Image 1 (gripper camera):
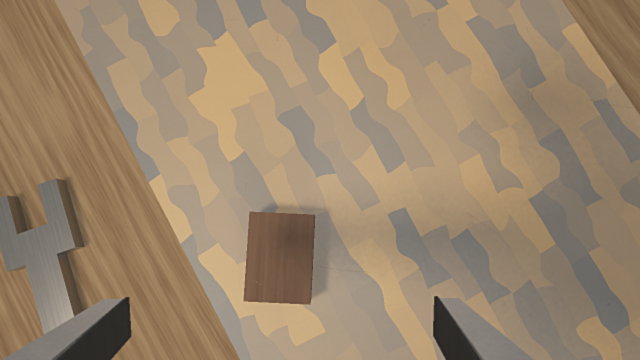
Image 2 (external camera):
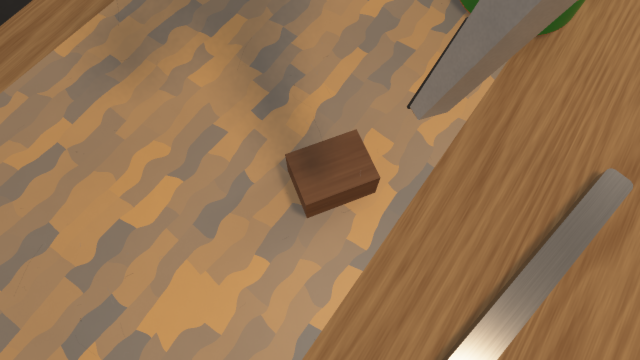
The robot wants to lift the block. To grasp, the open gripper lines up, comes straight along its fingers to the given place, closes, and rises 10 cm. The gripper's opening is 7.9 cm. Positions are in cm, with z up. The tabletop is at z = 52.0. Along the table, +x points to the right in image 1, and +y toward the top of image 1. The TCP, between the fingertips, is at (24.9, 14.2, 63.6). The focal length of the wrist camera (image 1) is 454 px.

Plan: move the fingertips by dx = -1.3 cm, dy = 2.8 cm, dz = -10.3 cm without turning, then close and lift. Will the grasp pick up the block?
Yes.

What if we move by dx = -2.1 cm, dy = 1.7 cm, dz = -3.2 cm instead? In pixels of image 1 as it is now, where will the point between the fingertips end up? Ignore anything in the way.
(227, 248)

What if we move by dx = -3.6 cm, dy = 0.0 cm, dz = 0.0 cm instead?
(143, 316)

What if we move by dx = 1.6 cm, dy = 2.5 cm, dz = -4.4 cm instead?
(337, 226)
